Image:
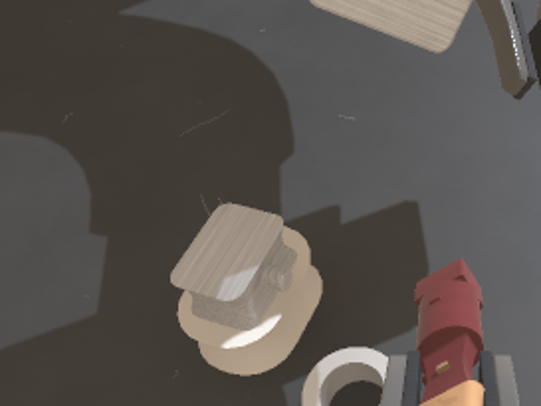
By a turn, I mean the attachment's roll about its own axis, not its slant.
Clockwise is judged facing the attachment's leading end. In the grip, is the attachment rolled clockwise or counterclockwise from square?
clockwise
